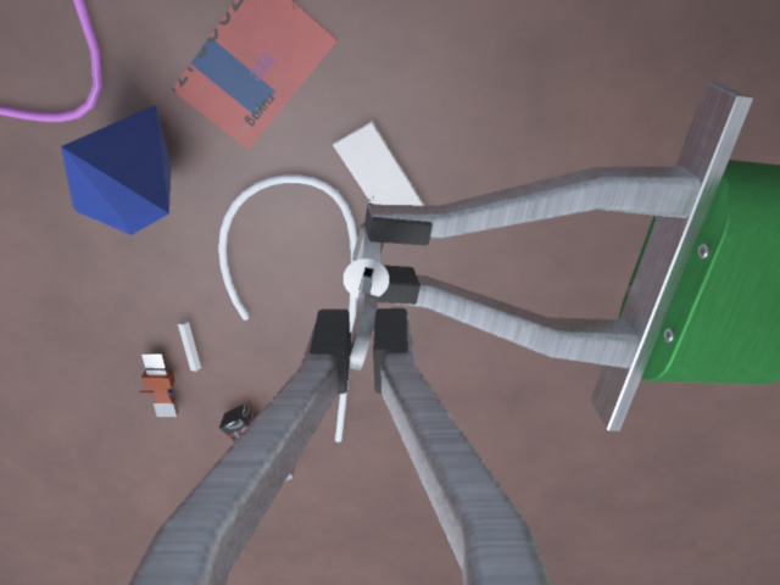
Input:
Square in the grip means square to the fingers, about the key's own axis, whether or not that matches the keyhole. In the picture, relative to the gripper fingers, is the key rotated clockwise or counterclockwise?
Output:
It's rotated clockwise.
